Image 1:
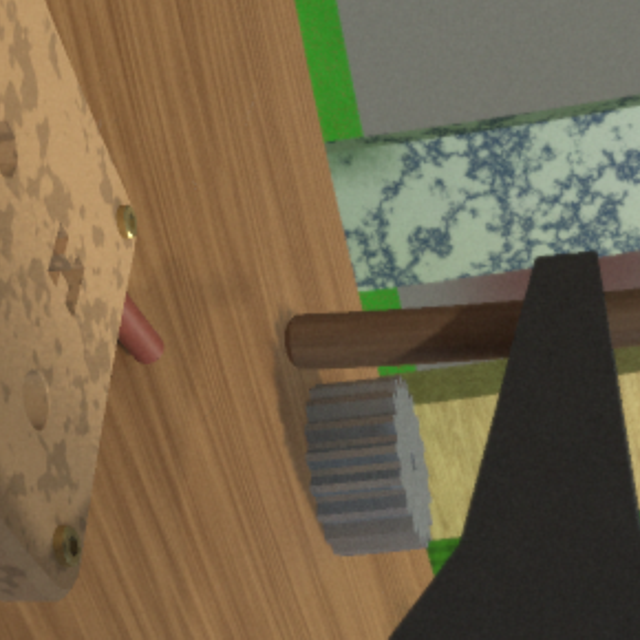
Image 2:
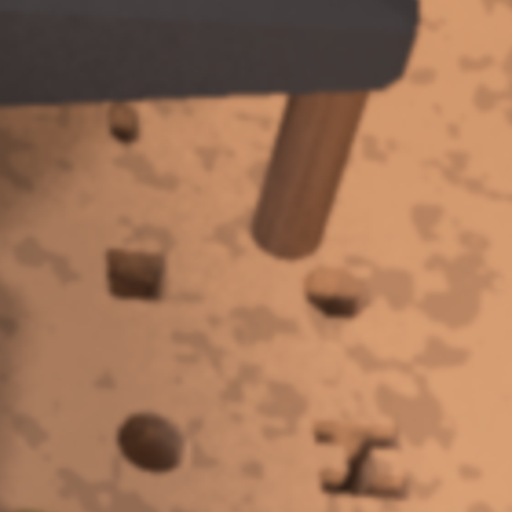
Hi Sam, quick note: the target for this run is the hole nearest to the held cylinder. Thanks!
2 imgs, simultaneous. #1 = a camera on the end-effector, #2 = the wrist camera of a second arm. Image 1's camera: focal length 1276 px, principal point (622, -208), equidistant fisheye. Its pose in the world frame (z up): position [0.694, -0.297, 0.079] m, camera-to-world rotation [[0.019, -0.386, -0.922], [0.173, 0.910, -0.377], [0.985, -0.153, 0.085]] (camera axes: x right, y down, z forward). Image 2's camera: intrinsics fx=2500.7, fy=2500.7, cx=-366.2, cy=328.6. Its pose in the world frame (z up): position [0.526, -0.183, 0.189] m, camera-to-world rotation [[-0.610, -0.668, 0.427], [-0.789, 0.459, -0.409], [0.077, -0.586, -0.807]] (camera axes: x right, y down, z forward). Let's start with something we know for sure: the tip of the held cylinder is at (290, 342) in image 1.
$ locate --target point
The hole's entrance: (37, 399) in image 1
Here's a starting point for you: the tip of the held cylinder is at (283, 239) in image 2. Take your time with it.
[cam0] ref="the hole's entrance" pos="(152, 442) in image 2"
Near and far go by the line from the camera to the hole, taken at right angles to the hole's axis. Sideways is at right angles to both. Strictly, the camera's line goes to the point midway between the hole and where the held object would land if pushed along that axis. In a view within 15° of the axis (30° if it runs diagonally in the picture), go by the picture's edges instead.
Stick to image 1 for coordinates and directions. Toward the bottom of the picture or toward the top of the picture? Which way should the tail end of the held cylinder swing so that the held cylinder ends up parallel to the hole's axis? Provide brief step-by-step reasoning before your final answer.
Tip at (290, 342)
20 mm back along its center line: (511, 329)
If it were straight, that would be at (511, 314)
The difference has a component of 14.7 px toward the bottom of the picture
At about 11.18 px/mm, that's 14.7 / 11.18 = 1.3 mm
Its tail end leans asin(1.3 / 20) = 4° that way, so its tip points toward the top of the picture
=> Up

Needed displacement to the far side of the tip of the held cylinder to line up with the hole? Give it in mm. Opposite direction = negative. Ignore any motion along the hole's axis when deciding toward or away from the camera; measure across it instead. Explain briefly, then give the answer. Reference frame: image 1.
Image 1: tip at (290, 342), hole at (37, 399)
Image 2: tip at (283, 239), hole at (152, 442)
Let g be the gap along the axis, d the offset away from image 1's camera, and s the offset downward in image 1
s ≈ -3.6 mm
In image 1 it looks 23.2 mm out along the axis: 0.91 g + 0.42 d + 0.01 s = 23.2
In image 2 it looks 2.6 mm across the axis (right is positive): 0.89 d - 0.46 s = 2.6
Solving: g = 25.0 mm, d = 1.1 mm
=> -1.1

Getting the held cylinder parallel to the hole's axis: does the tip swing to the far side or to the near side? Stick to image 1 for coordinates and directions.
Near side
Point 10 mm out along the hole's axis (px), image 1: (135, 394)
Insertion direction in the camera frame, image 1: [-0.98, 0.15, -0.08]
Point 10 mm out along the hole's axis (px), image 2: (184, 370)
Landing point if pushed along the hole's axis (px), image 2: (194, 431)
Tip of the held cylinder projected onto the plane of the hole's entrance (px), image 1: (37, 361)
